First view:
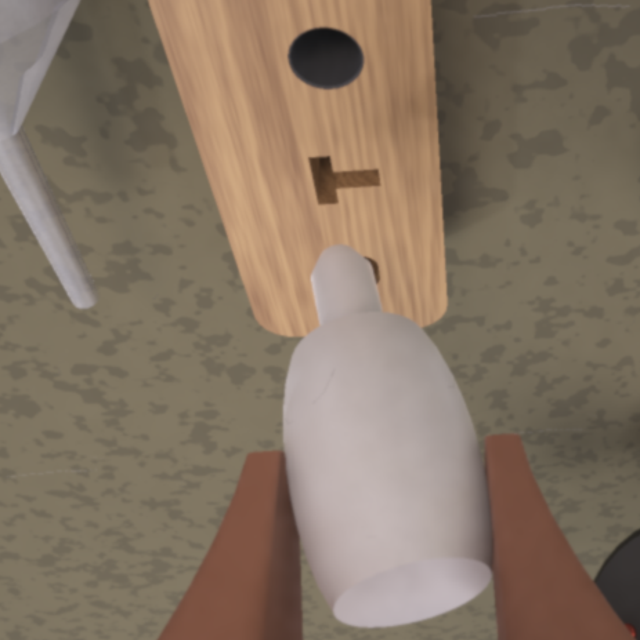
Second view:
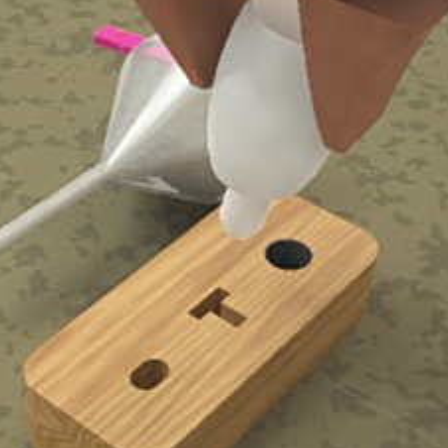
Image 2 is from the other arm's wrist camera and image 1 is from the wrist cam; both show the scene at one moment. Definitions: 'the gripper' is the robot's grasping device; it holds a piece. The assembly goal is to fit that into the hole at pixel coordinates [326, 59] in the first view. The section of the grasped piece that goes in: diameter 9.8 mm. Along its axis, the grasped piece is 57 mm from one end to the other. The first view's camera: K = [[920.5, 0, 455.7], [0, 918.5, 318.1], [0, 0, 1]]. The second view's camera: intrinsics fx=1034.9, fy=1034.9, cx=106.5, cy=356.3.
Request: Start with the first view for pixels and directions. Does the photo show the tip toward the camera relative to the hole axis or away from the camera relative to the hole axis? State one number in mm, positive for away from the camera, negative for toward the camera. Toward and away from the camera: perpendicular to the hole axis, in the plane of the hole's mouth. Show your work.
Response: The first view: tip at (337, 257), hole at (326, 59)
The second view: tip at (238, 229), hole at (288, 254)
Let g be the gap along the axis, d the offset away from the first view's camera, and s the offset to the right in the first view
s ≈ 2.5 mm
In the first view it looks 30.5 mm out along the axis: 0.61 g + 0.79 d - 0.01 s = 30.5
In the second view it looks 3.9 mm out along the axis: 0.75 g - 0.52 d - 0.41 s = 3.9
Solving: g = 21.7 mm, d = 21.9 mm
Answer: +21.9

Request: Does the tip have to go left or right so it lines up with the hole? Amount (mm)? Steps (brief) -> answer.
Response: Tip at (337, 257), hole at (326, 59)
Gap along the axis ≈ 21.7 mm
Pushed straight in, it lands at (339, 162)
Its miss has a component of 15.4 px right
Scale that way ≈ 6.12 px/mm
Offset = 15.4 / 6.12 = 2.5 mm
Answer: left, 2.5 mm

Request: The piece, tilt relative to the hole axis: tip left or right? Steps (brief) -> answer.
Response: Tip at (337, 257)
50 mm back along its center line: (401, 542)
If it were straight, that would be at (333, 552)
The difference has a component of 68.1 px right
At about 7.81 px/mm, that's 68.1 / 7.81 = 8.7 mm
Its tail end leans asin(8.7 / 50) = 10° that way, so its tip points left
Answer: left

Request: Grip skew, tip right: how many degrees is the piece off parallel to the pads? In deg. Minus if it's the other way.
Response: -10

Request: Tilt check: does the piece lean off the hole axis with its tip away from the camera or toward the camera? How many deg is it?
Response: away, 1°
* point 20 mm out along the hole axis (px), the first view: (323, 147)
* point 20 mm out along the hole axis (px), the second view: (298, 189)
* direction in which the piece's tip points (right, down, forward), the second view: [-0.11, 0.58, 0.81]
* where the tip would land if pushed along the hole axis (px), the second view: (231, 300)
